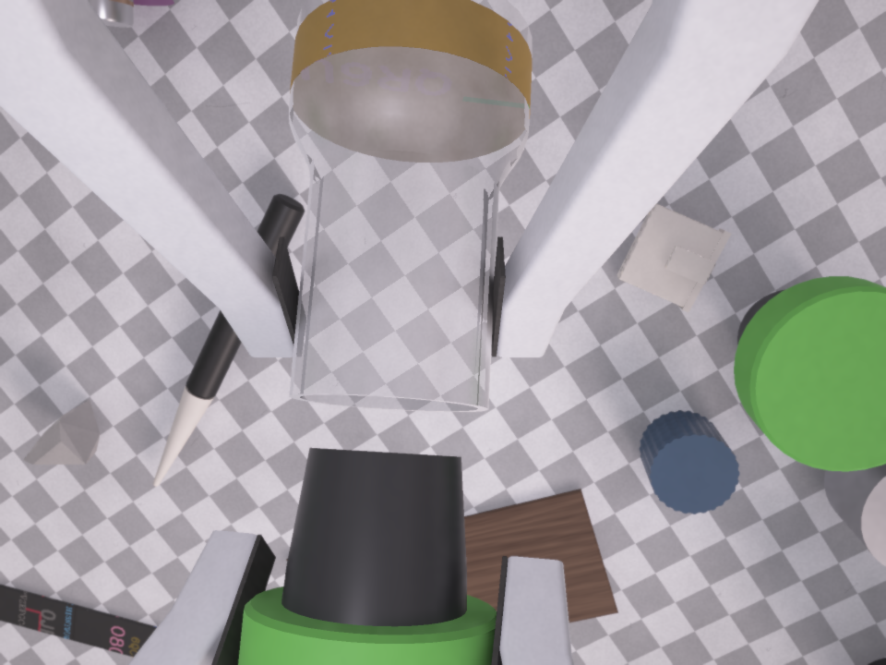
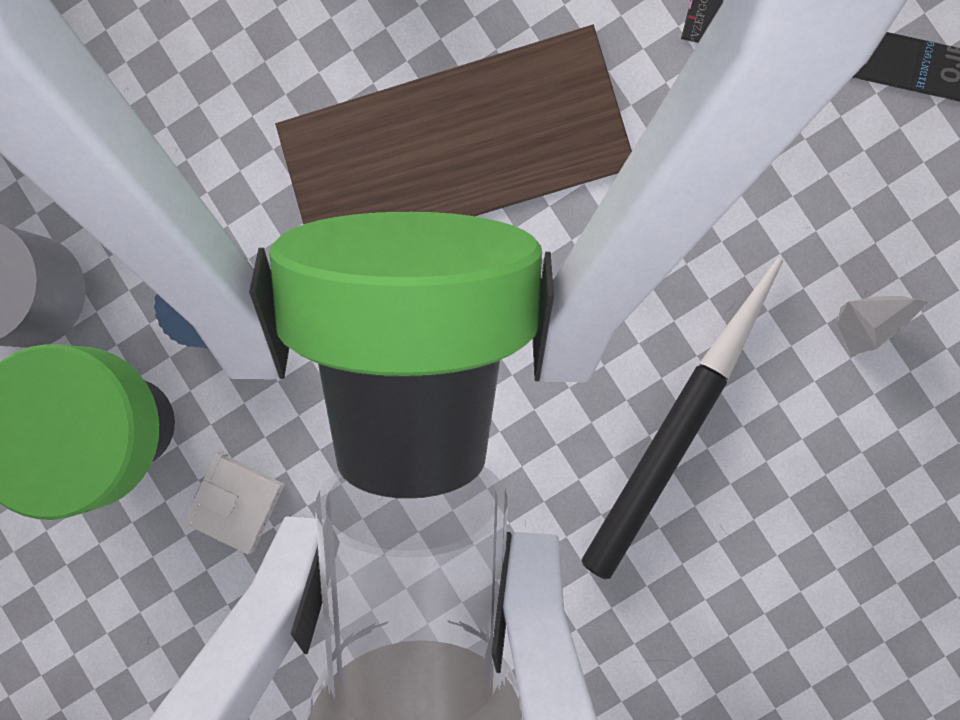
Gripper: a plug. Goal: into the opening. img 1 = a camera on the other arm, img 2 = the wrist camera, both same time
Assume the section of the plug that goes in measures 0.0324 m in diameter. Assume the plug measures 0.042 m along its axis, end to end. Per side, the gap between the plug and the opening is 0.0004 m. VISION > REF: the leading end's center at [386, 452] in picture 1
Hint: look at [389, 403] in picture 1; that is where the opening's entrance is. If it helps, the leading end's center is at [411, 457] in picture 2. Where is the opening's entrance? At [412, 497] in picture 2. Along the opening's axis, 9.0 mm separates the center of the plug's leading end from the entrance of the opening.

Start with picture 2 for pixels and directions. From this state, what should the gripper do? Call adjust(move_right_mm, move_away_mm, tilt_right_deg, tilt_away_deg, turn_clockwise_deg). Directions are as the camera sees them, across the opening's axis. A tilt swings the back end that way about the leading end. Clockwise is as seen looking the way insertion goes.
adjust(0.0, 0.0, 0, 0, 0)
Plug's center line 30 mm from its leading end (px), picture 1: [373, 622]
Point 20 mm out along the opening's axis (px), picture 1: [381, 513]
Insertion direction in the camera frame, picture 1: [0.06, -0.98, 0.17]
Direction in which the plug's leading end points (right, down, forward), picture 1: [0.06, -0.98, 0.17]
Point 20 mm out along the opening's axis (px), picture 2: [410, 405]
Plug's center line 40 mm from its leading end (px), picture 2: [408, 252]
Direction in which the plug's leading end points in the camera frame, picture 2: [-0.02, 0.92, 0.39]
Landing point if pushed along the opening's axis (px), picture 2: [412, 497]
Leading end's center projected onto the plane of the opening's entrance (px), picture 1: [389, 403]
